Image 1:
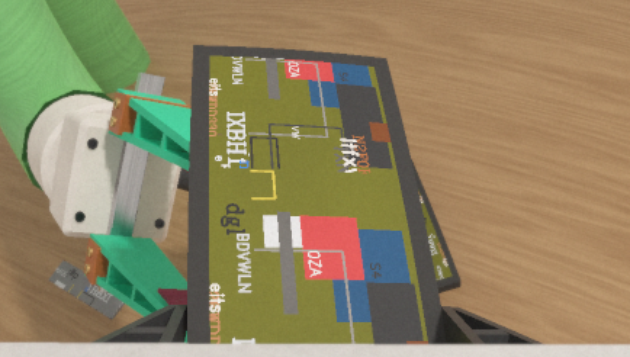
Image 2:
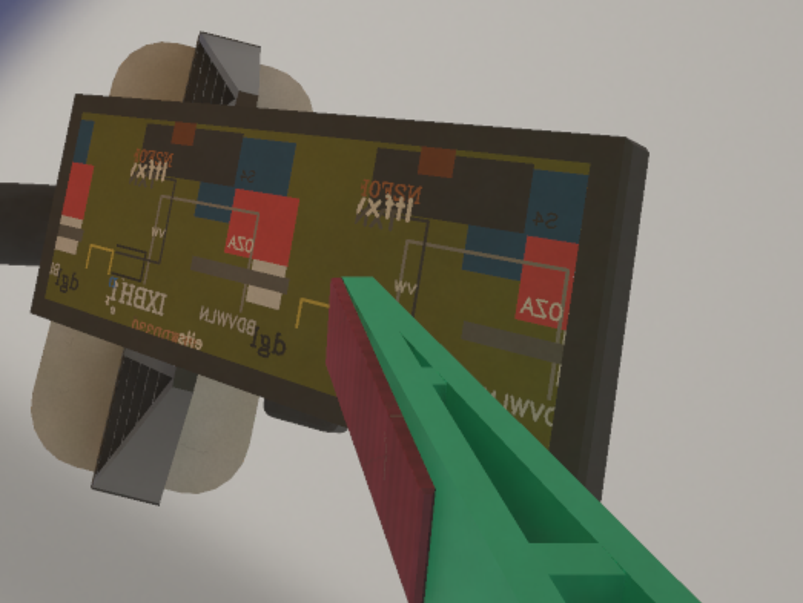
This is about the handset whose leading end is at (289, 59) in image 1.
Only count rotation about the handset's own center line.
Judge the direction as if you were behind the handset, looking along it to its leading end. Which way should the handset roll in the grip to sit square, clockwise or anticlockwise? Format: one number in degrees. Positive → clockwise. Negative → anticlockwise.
-7
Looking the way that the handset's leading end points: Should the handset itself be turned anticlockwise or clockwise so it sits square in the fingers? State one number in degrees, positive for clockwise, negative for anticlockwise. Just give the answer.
-7
